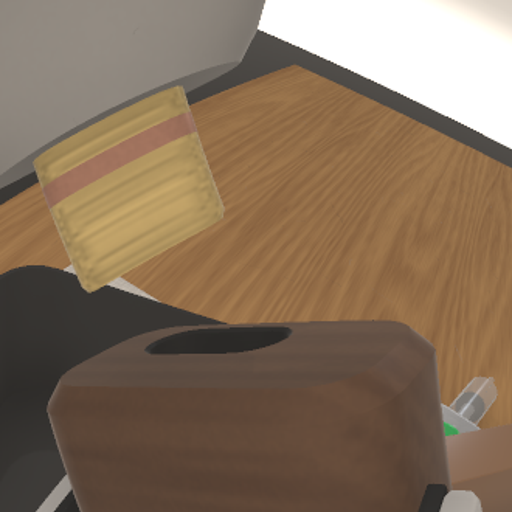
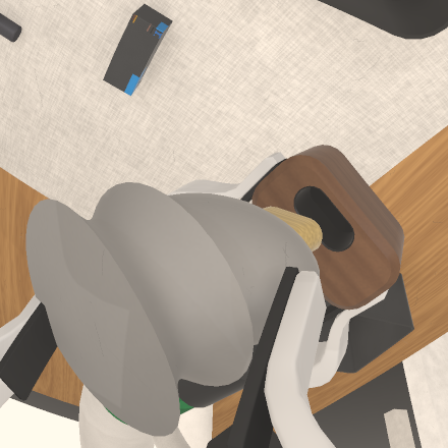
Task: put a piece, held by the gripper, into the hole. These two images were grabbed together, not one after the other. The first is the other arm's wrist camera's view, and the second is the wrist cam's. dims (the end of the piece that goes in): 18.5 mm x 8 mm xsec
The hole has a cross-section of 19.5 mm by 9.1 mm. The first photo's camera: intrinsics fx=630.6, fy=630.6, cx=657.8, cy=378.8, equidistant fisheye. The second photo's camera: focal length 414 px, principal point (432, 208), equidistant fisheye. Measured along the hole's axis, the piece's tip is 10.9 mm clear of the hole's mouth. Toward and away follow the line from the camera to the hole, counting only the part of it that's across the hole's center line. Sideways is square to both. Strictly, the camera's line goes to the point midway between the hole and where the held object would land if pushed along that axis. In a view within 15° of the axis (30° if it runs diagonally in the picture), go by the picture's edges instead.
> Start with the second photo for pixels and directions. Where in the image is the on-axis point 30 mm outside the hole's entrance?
(289, 262)
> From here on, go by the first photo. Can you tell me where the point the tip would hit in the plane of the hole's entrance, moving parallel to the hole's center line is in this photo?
(170, 350)
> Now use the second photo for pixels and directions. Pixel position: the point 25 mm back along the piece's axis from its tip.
(221, 257)
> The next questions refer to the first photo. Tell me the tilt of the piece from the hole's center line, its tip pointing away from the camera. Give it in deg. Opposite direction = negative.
0.2
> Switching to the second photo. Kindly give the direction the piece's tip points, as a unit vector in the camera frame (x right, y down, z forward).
[0.27, -0.19, 0.94]
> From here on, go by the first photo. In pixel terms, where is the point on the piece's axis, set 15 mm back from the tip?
(107, 126)
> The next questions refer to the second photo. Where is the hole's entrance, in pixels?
(323, 219)
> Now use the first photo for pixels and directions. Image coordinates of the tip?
(155, 253)
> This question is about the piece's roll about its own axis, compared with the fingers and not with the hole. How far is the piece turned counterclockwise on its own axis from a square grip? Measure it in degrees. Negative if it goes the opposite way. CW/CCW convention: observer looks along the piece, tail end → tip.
-12.2
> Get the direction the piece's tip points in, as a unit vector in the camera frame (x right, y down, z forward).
[0.19, 0.83, 0.52]
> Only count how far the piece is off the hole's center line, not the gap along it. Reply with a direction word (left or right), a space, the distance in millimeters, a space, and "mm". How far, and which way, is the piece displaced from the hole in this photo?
left 5.6 mm
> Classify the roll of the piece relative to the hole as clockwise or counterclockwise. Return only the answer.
counterclockwise
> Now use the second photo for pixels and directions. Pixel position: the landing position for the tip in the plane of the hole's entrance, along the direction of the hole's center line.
(304, 215)
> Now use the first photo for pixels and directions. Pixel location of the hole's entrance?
(215, 339)
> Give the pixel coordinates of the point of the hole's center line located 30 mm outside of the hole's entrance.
(193, 70)
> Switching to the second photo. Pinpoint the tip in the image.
(291, 227)
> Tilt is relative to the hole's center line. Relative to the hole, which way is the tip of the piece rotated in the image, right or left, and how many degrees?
Right, 16.5 degrees
